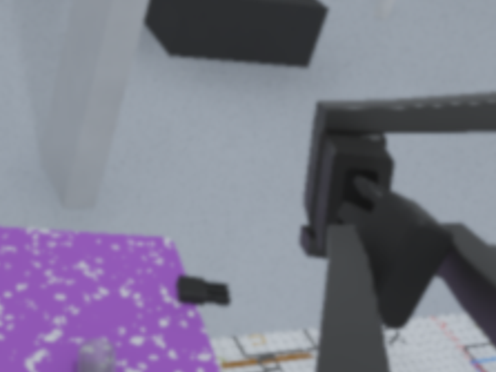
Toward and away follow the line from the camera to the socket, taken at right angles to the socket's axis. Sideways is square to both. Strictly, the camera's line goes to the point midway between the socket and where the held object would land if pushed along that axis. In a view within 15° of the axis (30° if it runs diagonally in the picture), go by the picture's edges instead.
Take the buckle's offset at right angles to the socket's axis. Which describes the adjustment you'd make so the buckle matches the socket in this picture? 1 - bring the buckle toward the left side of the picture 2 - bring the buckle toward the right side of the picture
2
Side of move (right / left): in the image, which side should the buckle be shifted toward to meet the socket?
Right
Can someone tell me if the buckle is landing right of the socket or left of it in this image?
It's landing left of it.
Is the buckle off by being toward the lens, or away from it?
Toward the lens, 1.7 mm.
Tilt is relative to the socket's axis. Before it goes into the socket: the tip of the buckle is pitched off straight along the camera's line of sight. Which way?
Toward the lens
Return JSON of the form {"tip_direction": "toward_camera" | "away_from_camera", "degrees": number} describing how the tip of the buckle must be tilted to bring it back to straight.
{"tip_direction": "away_from_camera", "degrees": 4.8}
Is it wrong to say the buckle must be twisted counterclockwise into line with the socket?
No
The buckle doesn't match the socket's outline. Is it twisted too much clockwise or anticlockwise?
clockwise
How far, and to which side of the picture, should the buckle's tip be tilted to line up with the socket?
9.0° to the right
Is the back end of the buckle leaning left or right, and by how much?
Right, 9.0°
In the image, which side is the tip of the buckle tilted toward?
Left
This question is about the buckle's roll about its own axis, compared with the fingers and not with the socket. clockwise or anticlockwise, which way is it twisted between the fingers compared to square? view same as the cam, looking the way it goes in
clockwise
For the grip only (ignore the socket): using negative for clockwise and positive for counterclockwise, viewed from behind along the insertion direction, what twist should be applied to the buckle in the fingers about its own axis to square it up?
29.1°
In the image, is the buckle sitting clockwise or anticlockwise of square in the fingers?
clockwise
